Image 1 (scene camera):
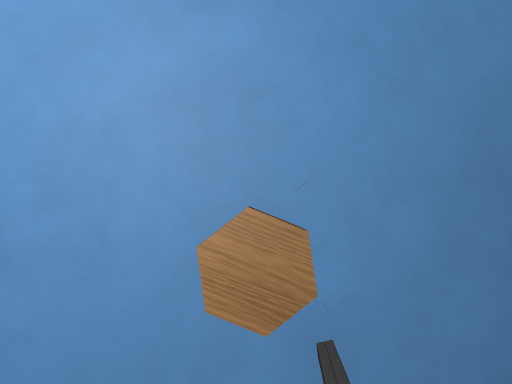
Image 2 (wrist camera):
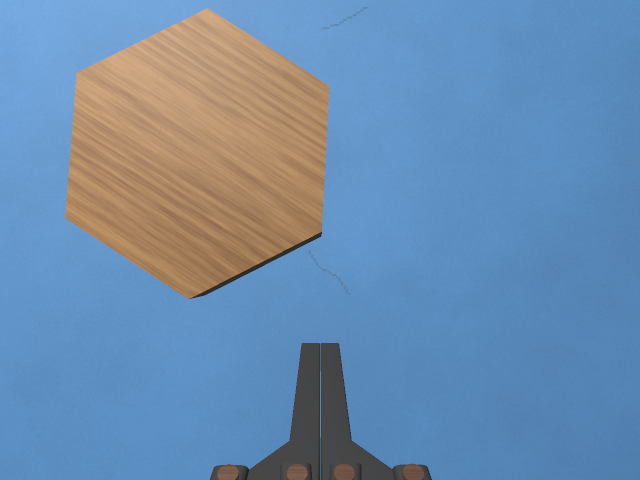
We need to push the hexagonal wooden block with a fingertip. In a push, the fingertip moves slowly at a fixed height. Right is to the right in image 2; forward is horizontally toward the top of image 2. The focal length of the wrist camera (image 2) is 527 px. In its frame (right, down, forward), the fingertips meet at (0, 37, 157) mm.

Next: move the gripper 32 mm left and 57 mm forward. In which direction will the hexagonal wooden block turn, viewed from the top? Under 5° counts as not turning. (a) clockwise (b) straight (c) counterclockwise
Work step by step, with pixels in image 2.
The push goes from (320, 364) to (216, 175).
In image 2, it goes mostly up.
The center of mass is at (206, 159).
The push's line passes through the center of mass.
Pushing up, through the center of mass, slides it with almost no turn.
Answer: b

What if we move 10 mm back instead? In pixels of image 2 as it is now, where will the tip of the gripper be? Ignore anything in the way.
(320, 398)

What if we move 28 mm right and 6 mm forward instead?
(412, 343)
